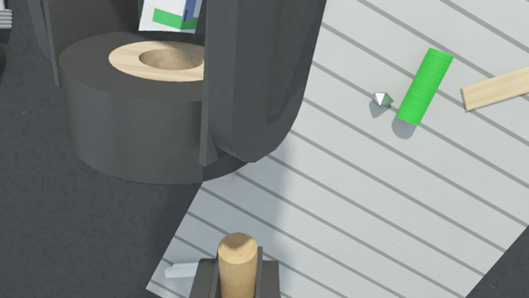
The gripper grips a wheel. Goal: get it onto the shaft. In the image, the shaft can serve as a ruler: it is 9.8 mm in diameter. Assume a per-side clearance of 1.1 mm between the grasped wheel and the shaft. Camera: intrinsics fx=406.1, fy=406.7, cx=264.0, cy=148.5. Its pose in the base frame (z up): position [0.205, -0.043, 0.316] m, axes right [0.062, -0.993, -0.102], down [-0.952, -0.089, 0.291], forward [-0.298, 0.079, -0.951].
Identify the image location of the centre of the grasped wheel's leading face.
(170,133)

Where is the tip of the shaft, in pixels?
(237,244)

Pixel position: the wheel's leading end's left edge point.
(72,131)

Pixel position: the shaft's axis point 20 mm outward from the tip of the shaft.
(235,185)

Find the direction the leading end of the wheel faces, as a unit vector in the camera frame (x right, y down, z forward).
[-0.12, 0.86, 0.50]

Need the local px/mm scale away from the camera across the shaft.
3.2

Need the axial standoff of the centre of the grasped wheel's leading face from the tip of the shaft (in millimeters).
30.5

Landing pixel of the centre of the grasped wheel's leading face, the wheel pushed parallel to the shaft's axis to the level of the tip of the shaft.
(185,229)

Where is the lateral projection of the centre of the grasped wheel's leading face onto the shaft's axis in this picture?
(234,147)

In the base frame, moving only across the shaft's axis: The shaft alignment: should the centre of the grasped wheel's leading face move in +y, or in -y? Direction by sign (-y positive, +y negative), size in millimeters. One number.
14.2

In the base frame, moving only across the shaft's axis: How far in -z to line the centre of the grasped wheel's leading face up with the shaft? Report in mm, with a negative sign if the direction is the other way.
-2.8

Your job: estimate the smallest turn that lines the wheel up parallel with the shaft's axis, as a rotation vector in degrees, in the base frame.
[-2, -8, 5]

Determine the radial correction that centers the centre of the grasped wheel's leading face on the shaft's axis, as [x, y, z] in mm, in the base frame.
[-1.0, -14.2, 2.8]

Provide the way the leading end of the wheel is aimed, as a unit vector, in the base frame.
[-0.97, 0.08, -0.22]

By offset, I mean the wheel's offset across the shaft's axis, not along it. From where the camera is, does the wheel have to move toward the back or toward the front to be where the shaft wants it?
front

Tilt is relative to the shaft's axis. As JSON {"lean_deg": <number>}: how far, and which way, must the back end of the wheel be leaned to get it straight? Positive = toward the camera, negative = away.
{"lean_deg": 6}

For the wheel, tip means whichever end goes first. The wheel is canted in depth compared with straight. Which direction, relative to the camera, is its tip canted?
Toward the camera

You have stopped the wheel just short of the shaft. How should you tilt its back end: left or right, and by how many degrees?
Left, 7°

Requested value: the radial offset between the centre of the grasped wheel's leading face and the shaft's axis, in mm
14.5
